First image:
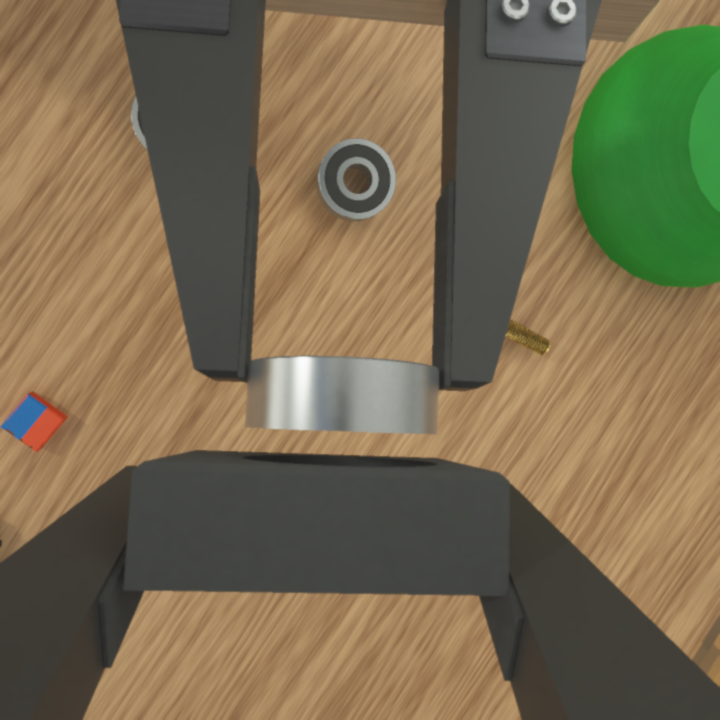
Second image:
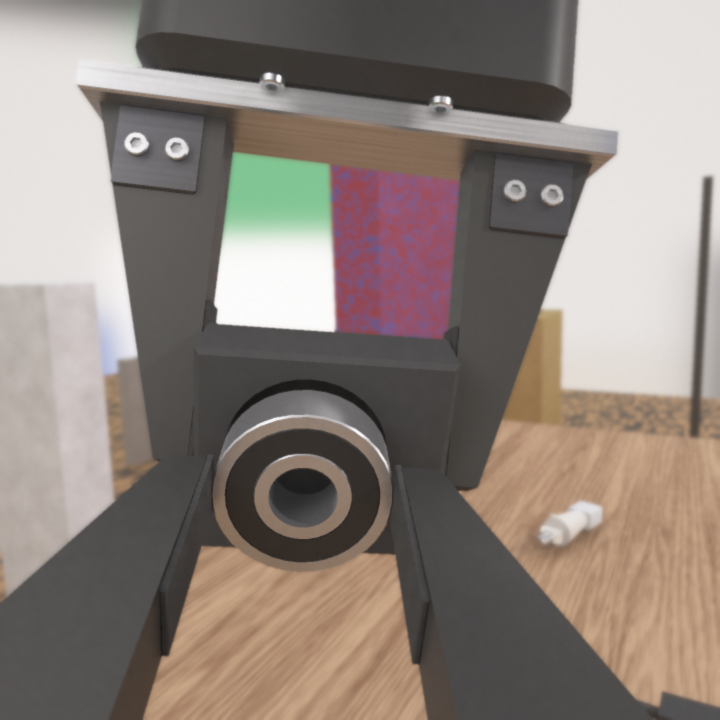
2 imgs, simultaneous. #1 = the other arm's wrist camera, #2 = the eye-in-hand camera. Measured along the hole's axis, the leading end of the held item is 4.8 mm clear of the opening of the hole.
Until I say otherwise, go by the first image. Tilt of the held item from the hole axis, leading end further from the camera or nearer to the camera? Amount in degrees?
0 degrees
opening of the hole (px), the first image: (340, 460)
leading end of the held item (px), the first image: (341, 430)
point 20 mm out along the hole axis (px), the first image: (345, 338)
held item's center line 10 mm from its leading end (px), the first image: (343, 370)
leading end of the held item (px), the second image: (305, 467)
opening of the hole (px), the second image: (306, 454)
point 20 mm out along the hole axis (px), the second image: (302, 513)
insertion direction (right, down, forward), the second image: [-0.05, -0.35, 0.94]
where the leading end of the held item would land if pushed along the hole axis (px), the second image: (306, 454)
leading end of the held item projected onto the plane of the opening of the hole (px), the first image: (340, 460)
